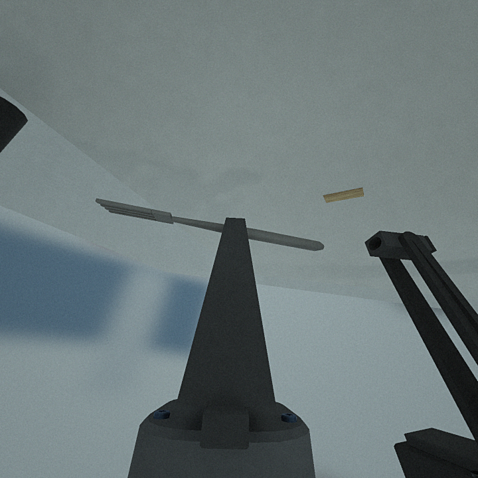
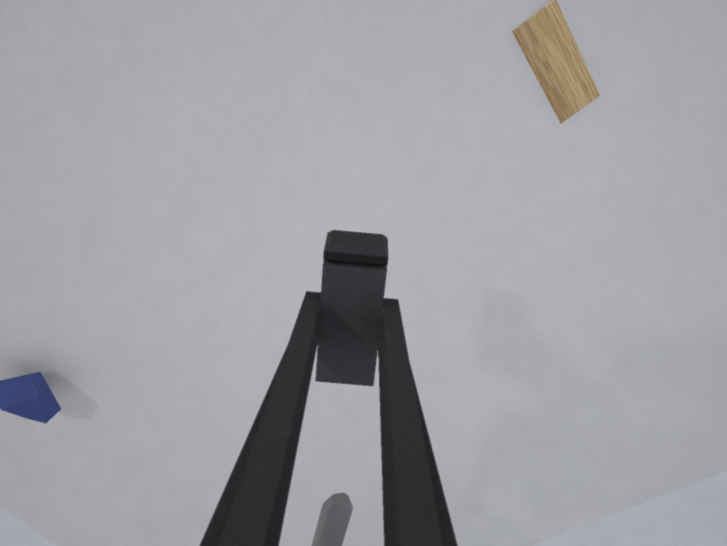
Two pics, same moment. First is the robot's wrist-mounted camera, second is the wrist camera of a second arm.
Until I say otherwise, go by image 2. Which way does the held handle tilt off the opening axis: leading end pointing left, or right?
right
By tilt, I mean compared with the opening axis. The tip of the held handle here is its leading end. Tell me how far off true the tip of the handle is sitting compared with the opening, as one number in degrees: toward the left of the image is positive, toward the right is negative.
-8°
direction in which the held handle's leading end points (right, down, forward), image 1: [0.96, 0.17, 0.20]
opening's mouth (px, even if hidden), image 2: (345,370)
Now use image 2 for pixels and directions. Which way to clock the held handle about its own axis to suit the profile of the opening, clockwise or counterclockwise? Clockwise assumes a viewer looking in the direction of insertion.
counterclockwise
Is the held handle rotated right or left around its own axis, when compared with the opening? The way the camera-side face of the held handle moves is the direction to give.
right
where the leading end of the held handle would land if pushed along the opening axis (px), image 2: (351,385)
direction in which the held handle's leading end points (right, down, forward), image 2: [0.22, -0.88, -0.43]
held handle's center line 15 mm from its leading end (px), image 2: (330,531)
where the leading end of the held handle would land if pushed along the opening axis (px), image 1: (376,252)
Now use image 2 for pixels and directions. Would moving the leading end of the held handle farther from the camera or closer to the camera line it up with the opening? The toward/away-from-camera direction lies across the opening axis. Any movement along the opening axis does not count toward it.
farther
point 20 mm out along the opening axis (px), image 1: (349,241)
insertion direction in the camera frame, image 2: [0.09, -0.90, -0.43]
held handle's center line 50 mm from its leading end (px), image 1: (256,234)
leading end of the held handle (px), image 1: (321,247)
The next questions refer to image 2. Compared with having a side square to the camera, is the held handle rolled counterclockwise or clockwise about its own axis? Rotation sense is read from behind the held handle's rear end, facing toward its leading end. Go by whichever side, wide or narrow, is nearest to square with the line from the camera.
clockwise
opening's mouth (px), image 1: (374,243)
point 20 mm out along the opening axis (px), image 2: (340,425)
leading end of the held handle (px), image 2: (340,498)
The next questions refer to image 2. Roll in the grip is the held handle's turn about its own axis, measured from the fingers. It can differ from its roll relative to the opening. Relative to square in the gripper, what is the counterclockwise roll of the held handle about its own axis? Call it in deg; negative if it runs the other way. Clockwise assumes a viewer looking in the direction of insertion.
-22
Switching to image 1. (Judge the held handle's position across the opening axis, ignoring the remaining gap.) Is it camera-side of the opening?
Yes.
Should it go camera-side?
No.
